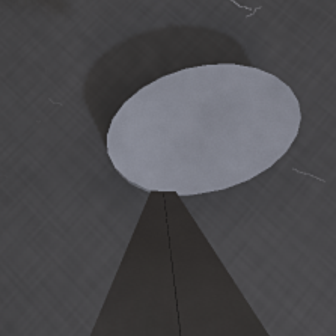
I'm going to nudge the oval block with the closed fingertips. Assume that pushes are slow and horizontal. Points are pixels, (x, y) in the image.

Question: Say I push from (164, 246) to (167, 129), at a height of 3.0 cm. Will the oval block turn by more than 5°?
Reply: Yes
